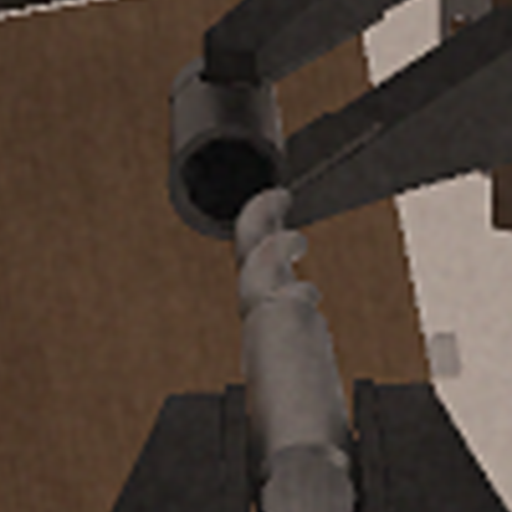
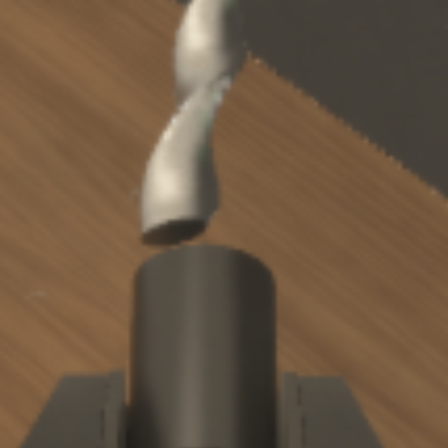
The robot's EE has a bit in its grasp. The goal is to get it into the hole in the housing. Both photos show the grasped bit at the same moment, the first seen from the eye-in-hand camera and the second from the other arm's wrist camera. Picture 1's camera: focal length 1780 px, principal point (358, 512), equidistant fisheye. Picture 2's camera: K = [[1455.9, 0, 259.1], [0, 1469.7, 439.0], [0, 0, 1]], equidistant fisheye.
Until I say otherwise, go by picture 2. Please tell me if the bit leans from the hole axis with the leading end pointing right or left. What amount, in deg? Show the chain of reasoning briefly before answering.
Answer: Leading end at (173, 232)
30 mm back along its center line: (212, 47)
If it were straight, that would be at (178, 44)
The difference has a component of 33.5 px right
At about 7.8 px/mm, that's 33.5 / 7.8 = 4.3 mm
Its rear end leans asin(4.3 / 30) = 8° that way, so its leading end points left
Final answer: left, 8°

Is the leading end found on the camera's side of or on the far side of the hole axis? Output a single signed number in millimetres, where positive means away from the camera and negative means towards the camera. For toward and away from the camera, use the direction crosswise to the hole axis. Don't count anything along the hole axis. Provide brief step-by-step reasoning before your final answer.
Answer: Picture 2: leading end at (173, 232), hole at (203, 286)
Picture 1: leading end at (266, 217), hole at (228, 183)
Let g be the gap along the axis, d the offset away from picture 2's camera, and s the offset to the right in picture 2
s ≈ -3.7 mm
In picture 2 it looks 6.2 mm out along the axis: 0.82 g - 0.57 d - 0.01 s = 6.2
In picture 1 it looks 4.7 mm across the axis (right is positive): -1.0 d + 0.01 s = 4.7
Solving: g = 4.2 mm, d = -4.7 mm
Final answer: -4.7

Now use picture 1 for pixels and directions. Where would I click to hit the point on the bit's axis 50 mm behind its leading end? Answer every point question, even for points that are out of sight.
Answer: (282, 323)

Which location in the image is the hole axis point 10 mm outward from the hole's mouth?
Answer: (230, 209)

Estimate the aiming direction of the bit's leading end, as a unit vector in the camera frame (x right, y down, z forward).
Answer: [-0.08, -0.39, 0.92]

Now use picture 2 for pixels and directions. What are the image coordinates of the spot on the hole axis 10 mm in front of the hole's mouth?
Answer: (204, 217)

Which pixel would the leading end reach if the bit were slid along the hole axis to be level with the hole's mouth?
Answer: (172, 262)

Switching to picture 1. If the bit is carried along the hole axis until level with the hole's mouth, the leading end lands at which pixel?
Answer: (264, 205)
